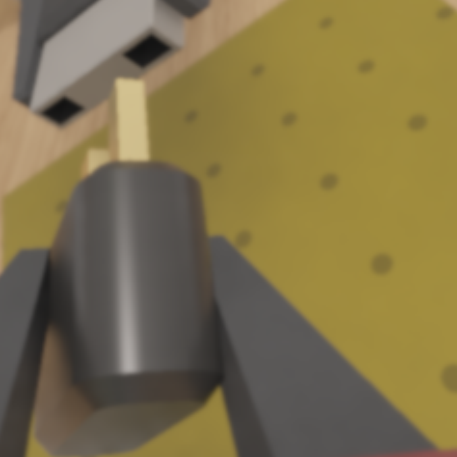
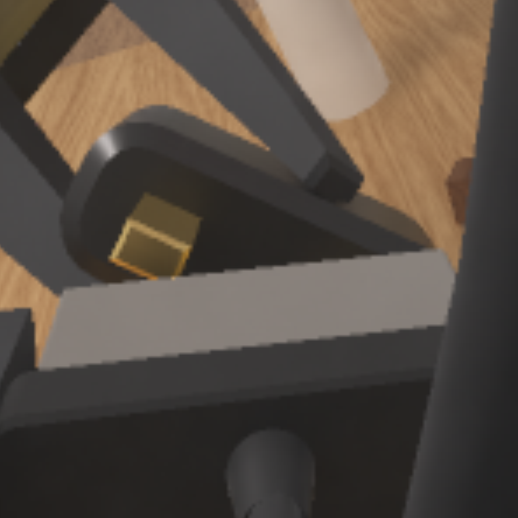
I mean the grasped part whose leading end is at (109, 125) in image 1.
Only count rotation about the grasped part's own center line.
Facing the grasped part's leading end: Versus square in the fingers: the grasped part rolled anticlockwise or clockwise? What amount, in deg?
14° anticlockwise
